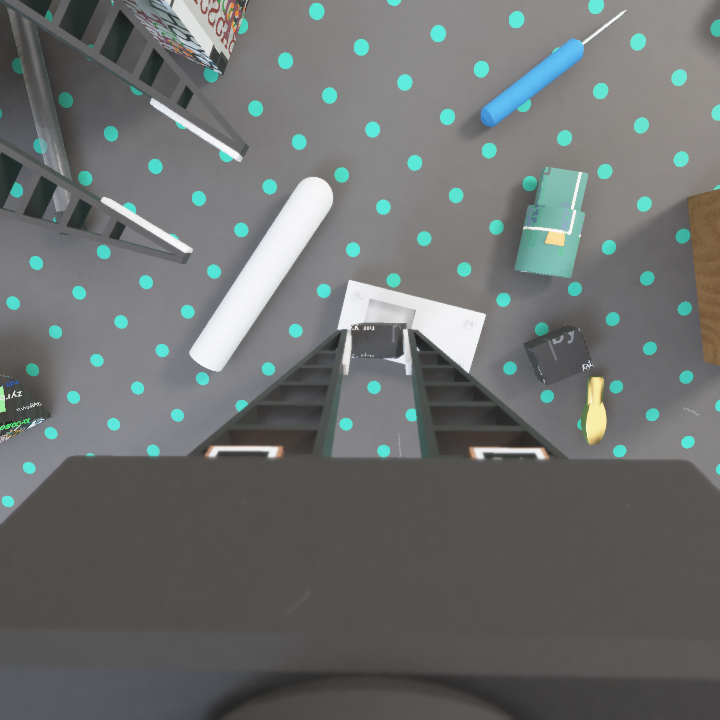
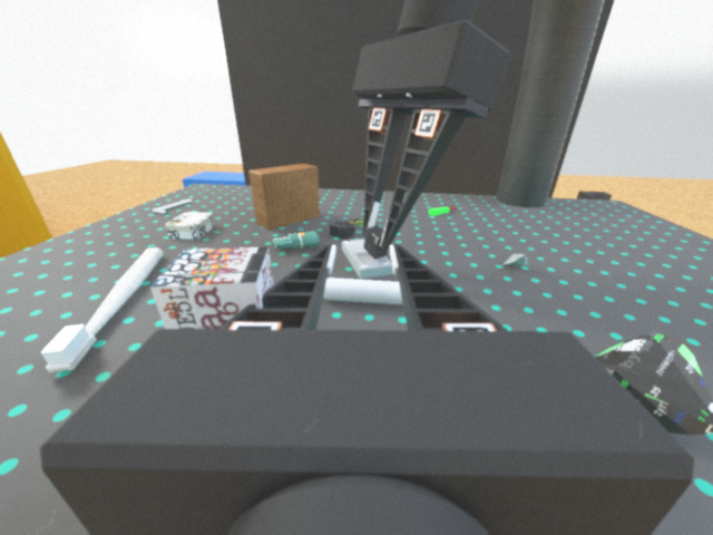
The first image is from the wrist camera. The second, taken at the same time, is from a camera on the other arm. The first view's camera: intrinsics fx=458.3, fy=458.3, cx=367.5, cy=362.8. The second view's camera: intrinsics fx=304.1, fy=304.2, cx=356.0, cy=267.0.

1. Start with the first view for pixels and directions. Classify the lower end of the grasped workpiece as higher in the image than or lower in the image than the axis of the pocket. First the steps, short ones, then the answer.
Leading end at (385, 337), pocket at (388, 321)
Gap along the axis ≈ 3.8 mm
Pushed straight in, it lands at (385, 336)
Its miss has a component of 15.5 px toward the bottom of the picture
Scale that way ≈ 2.23 px/mm
Offset = 15.5 / 2.23 = 7.0 mm
Final answer: Lower

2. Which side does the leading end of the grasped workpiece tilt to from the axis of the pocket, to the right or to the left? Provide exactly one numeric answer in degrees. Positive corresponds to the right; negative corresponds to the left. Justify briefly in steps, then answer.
Leading end at (385, 337)
20 mm back along its center line: (375, 341)
If it were straight, that would be at (385, 344)
The difference has a component of 10.9 px to the left
At about 2.51 px/mm, that's 10.9 / 2.51 = 4.3 mm
Its back end leans asin(4.3 / 20) = 12° that way, so its leading end points to the right
Final answer: 12

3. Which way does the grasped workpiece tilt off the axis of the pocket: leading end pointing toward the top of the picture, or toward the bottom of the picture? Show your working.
Leading end at (385, 337)
20 mm back along its center line: (375, 341)
If it were straight, that would be at (385, 344)
The difference has a component of 2.6 px toward the top of the picture
At about 2.49 px/mm, that's 2.6 / 2.49 = 1.0 mm
Its back end leans asin(1.0 / 20) = 3° that way, so its leading end points toward the bottom of the picture
Final answer: Down

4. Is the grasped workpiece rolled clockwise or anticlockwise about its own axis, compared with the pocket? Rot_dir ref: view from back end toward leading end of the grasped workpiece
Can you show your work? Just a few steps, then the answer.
Across its leading end, its midline runs from (385, 351) to (385, 323)
Matched to the pocket, that would run from (381, 350) to (388, 324)
So it's rolled about 14° anticlockwise
Final answer: Anticlockwise

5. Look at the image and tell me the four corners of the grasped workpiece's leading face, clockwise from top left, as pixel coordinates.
(365, 323), (405, 324), (404, 351), (365, 350)

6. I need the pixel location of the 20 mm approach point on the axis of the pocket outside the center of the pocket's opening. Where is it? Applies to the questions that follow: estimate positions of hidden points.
(389, 325)

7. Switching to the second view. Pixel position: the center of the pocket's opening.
(367, 257)

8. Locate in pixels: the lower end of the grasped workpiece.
(374, 252)

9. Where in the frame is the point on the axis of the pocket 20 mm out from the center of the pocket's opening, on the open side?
(368, 236)

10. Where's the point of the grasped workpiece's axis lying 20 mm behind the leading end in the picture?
(377, 233)

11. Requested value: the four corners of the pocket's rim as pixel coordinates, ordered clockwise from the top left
(355, 253), (371, 251), (379, 261), (362, 263)

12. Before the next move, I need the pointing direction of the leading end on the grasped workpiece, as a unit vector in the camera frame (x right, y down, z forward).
[-0.08, 0.76, 0.64]

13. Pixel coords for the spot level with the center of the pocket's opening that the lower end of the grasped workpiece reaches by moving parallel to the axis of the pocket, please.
(374, 256)

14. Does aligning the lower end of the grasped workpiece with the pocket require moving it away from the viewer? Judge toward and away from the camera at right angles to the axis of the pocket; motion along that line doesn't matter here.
No

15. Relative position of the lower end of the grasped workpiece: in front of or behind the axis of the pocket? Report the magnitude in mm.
Behind, 2.6 mm

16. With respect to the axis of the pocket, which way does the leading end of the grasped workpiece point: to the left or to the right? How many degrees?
Left, 4°
